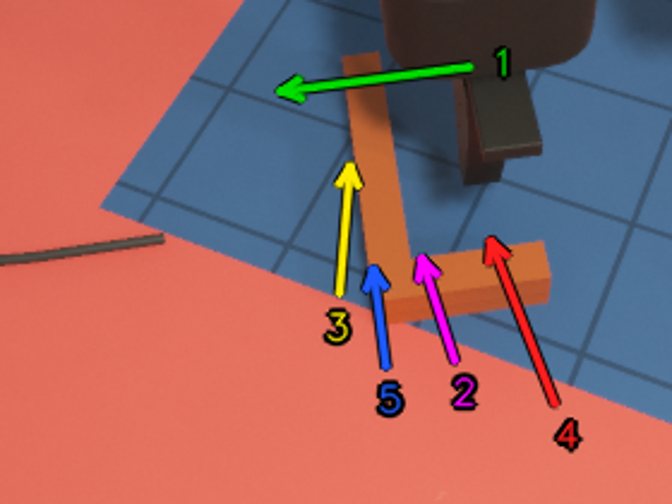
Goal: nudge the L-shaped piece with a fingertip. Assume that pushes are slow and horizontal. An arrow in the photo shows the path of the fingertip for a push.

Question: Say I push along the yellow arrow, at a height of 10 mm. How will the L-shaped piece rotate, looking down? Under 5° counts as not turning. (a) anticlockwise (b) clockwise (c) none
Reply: c
